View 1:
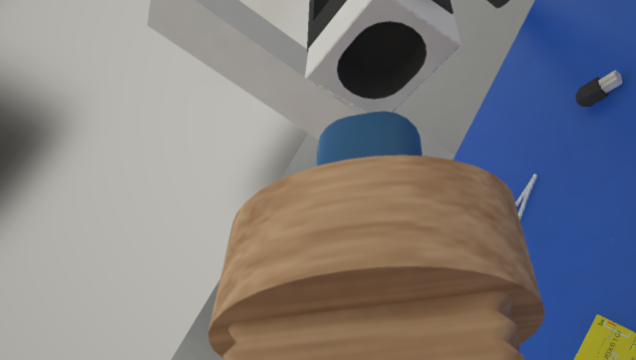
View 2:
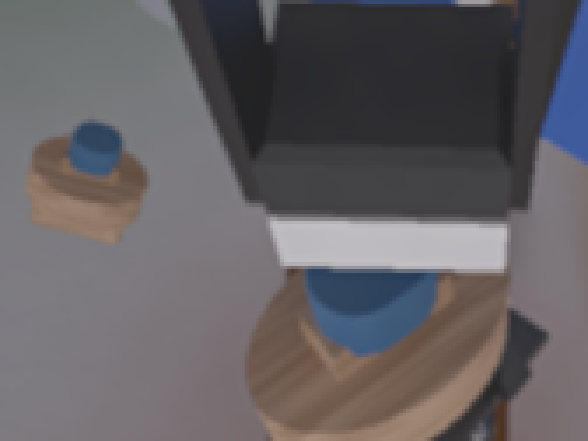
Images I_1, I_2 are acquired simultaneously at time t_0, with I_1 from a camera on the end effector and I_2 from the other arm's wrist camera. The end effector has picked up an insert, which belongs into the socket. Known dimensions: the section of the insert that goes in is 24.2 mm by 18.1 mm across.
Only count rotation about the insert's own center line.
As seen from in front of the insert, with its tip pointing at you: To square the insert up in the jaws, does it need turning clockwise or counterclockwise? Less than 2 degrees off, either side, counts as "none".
counterclockwise

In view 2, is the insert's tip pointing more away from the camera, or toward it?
toward
